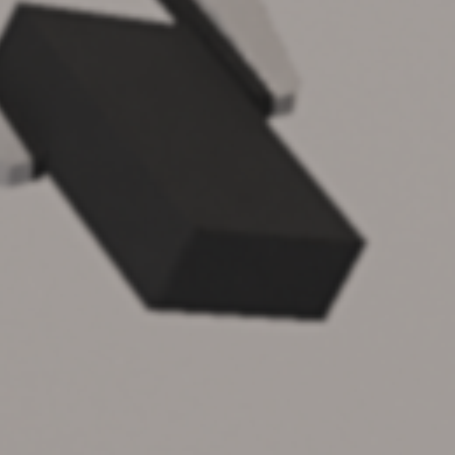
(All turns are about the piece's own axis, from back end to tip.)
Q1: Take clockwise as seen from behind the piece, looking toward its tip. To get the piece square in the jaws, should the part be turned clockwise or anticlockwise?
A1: Clockwise
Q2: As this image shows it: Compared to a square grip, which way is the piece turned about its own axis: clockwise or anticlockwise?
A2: Clockwise
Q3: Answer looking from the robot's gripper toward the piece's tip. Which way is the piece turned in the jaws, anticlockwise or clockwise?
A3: Anticlockwise
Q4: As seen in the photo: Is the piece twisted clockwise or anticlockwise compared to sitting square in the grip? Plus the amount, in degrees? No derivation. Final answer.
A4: 23° clockwise
